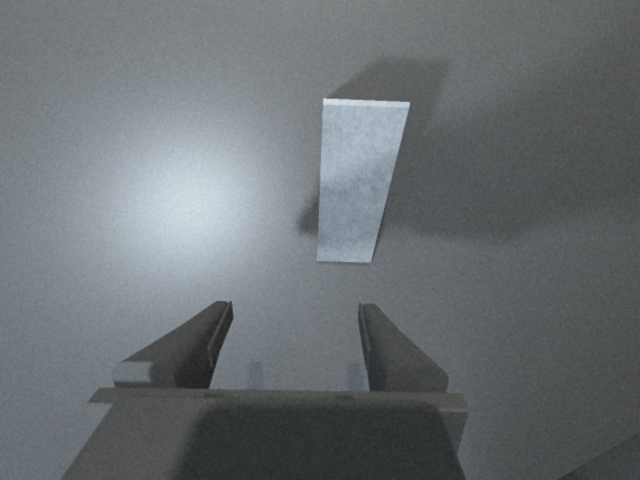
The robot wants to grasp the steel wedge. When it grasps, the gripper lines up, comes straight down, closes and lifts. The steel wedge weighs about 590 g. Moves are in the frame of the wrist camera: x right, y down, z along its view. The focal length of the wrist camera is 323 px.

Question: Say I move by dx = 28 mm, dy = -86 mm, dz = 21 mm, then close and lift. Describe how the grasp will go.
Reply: It's held firmly, and lifts cleanly.

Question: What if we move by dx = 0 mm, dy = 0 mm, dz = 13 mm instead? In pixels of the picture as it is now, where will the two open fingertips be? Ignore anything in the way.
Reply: [240, 303] and [354, 305]

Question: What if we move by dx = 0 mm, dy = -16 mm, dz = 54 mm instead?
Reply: [257, 264] and [347, 266]

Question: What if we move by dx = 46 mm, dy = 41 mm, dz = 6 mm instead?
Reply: [336, 397] and [456, 399]
